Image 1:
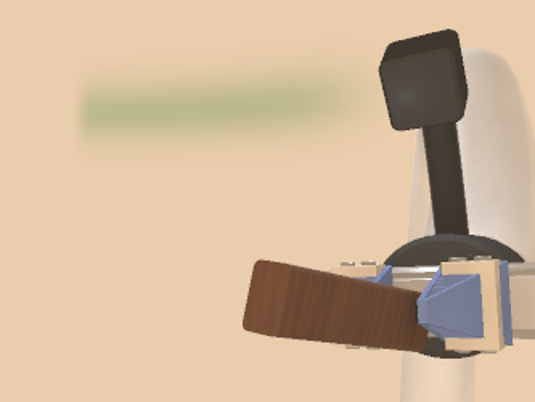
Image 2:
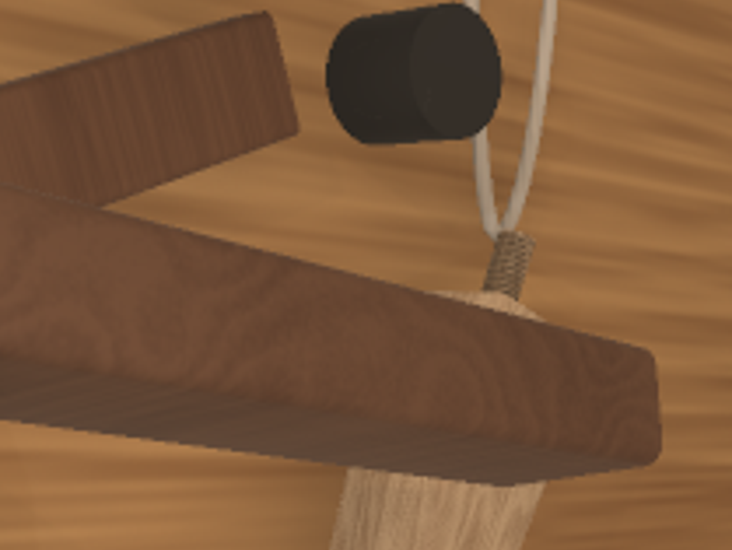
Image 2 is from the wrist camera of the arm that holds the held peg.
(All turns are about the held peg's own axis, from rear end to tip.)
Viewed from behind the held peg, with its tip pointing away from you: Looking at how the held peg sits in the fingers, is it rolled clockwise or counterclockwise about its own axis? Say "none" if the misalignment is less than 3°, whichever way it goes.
Counterclockwise

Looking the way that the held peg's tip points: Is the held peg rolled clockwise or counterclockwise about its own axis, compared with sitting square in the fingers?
Counterclockwise

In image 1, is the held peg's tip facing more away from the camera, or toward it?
Toward
